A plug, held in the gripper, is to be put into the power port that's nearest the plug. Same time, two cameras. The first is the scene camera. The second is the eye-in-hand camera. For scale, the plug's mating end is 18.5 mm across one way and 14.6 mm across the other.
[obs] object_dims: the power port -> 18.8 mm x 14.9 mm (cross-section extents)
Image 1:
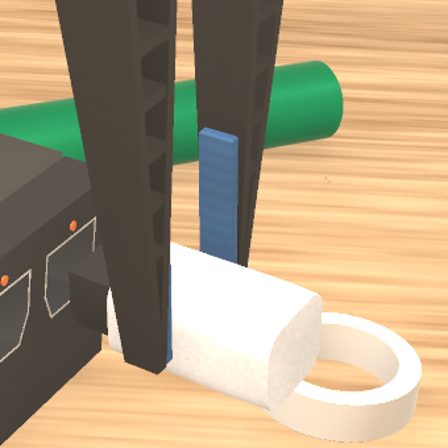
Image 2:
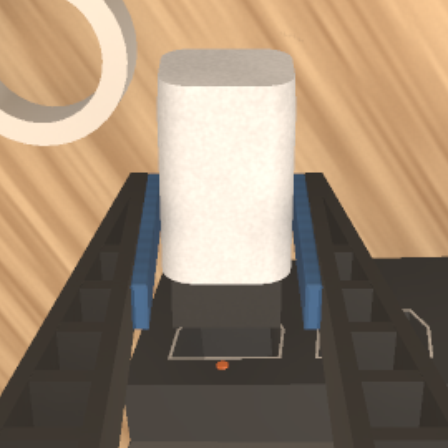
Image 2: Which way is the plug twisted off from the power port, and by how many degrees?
Counterclockwise, 7°
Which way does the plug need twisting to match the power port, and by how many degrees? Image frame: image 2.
Clockwise, 7°
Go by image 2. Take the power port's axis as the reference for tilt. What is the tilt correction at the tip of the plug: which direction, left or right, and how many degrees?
Right, 5°
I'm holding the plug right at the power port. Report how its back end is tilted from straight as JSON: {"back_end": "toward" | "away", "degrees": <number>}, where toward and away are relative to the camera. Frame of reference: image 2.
{"back_end": "toward", "degrees": 3}
